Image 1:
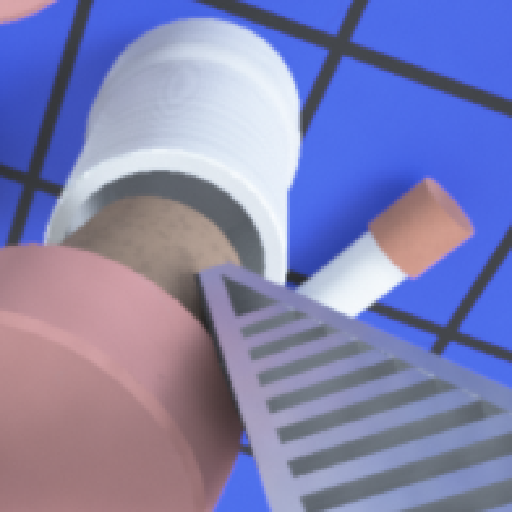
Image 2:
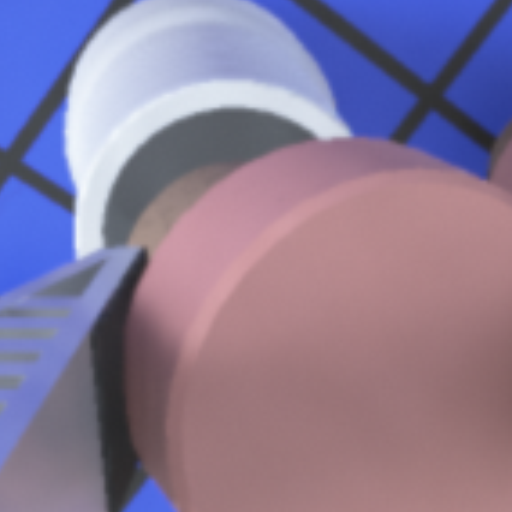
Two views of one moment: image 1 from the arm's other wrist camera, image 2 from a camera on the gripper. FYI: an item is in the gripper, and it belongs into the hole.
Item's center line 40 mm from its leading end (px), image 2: (386, 395)
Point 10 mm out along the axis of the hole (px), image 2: (243, 262)
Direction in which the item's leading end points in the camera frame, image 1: [0.43, -0.59, 0.68]
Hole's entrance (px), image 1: (161, 265)
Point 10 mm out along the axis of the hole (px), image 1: (154, 297)

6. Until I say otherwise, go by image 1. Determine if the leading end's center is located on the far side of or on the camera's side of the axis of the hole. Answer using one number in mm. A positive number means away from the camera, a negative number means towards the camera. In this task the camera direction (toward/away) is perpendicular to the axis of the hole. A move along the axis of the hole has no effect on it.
-2

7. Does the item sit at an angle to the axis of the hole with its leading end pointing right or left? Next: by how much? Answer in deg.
Right, 13°

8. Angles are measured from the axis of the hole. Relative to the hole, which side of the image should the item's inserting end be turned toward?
Left
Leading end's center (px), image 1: (159, 275)
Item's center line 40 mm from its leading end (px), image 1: (37, 452)
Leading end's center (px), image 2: (231, 270)
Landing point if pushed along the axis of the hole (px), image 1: (164, 253)

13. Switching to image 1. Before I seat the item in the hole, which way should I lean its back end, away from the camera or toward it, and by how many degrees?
Toward the camera, by 8 degrees.

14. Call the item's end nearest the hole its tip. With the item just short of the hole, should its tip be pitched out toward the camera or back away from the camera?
Back away from the camera
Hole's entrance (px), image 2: (234, 235)
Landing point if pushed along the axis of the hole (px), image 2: (226, 251)

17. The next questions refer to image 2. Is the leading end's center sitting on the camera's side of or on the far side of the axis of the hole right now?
Far side

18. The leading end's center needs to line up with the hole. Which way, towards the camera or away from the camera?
Towards
